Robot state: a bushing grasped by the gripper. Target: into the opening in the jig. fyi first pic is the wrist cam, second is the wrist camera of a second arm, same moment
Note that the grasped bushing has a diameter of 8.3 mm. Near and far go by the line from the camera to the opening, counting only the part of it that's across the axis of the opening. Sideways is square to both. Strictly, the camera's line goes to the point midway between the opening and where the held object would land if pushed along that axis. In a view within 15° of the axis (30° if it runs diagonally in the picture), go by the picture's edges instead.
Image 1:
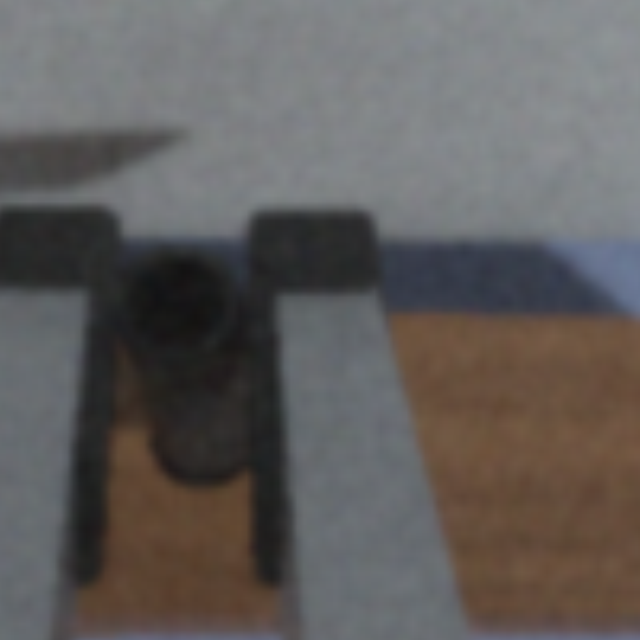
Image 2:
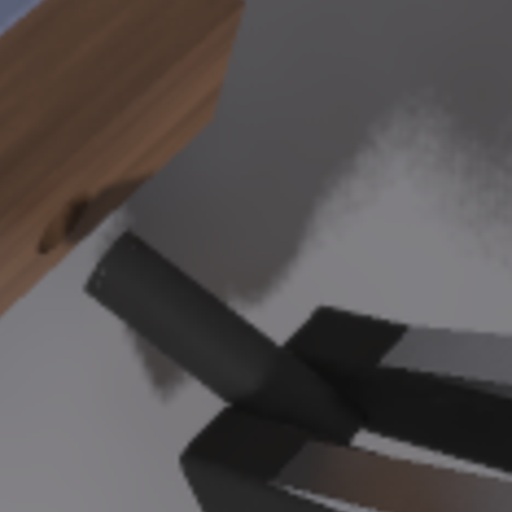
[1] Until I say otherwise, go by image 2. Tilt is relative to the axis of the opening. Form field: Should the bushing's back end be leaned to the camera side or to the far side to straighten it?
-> The back end should be leaned 6° to the camera side.
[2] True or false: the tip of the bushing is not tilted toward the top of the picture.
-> True
